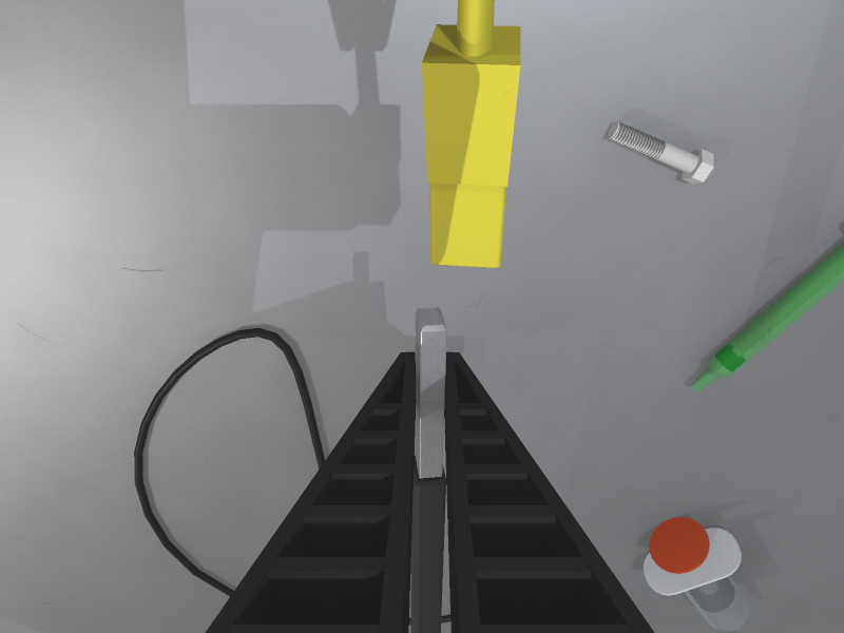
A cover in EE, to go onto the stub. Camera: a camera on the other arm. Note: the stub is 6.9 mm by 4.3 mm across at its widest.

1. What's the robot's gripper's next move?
Swing the cover's tail end 9 deg farther from the camera, pivoting on its leading end. Twist it 14 deg counterclockwise, as seen from its tail end. Move the cover 5.4 mm left and 0.7 mm closer to the camera. Then push it straight on.
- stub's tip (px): [430, 316]
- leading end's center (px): [467, 243]
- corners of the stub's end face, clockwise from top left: [417, 307], [438, 306], [444, 325], [422, 326]
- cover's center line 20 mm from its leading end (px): [472, 116]
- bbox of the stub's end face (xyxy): [417, 306, 444, 326]
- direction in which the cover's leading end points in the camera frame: [0.01, 0.78, 0.63]
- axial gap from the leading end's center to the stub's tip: 12.6 mm
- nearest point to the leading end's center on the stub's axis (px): [432, 244]
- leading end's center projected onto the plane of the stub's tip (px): [464, 315]
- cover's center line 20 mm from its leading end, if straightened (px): [474, 109]
